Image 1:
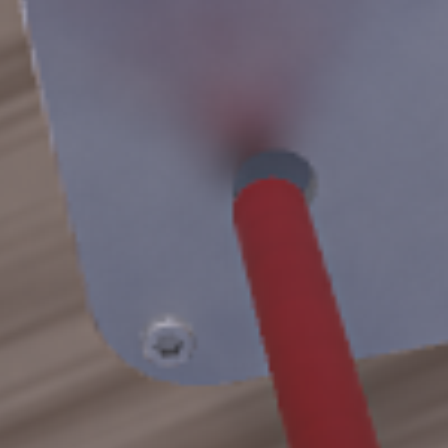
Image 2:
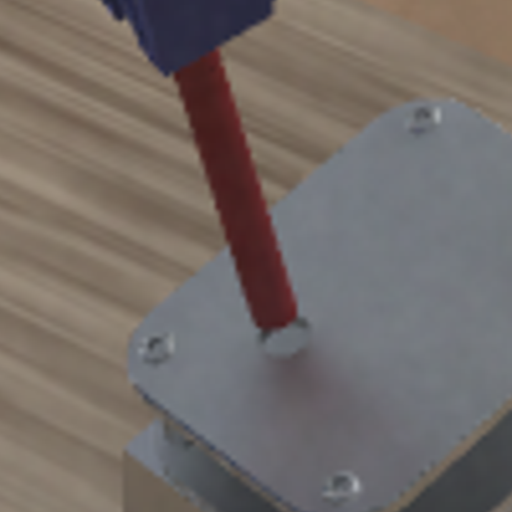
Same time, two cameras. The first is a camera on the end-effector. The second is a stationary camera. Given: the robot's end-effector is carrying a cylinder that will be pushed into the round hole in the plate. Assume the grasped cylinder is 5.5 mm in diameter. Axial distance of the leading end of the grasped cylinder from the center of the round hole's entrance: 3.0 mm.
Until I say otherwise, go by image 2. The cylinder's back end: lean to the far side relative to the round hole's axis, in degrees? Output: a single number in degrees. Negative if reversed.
0
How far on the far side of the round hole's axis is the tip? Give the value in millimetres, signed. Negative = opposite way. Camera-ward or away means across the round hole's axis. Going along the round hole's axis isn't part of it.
+0.8
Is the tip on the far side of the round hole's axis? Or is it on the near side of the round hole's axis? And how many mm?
far side, 0.8 mm
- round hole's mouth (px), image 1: (274, 187)
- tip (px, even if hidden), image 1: (268, 207)
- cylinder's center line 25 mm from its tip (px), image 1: (321, 401)
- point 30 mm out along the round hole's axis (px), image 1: (339, 418)
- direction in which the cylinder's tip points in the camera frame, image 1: [0.00, -0.41, 0.91]
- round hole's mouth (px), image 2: (284, 334)
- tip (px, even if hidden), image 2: (275, 314)
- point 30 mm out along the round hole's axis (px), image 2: (233, 171)
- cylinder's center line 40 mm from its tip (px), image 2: (205, 91)
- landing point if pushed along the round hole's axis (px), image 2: (280, 330)
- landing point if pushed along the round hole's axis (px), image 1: (263, 187)
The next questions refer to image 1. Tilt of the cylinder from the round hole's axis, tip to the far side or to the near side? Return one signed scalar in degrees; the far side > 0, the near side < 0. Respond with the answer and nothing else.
0
